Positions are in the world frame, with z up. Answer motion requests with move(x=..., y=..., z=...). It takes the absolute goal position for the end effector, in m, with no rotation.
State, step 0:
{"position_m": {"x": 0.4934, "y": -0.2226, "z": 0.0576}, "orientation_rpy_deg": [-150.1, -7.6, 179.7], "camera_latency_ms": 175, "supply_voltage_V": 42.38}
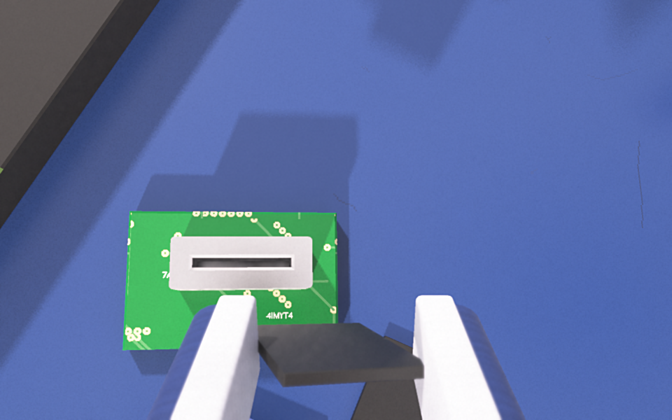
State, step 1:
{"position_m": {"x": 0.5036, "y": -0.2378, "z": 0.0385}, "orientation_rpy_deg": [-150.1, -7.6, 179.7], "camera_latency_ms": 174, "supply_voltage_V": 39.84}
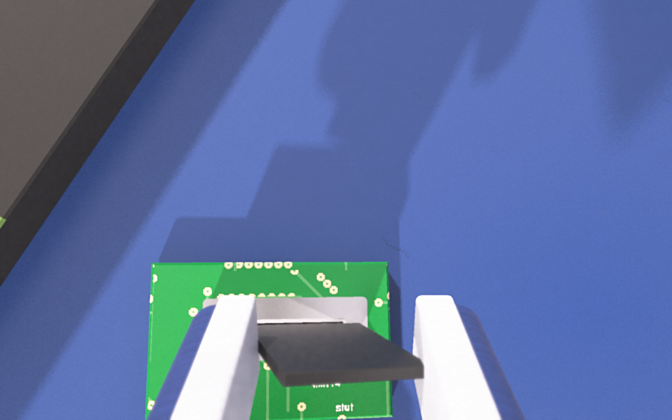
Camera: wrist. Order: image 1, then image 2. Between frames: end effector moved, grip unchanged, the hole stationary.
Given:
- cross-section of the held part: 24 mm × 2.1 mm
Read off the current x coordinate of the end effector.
0.5036
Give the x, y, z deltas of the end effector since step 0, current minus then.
{"x": 0.0102, "y": -0.0152, "z": -0.0191}
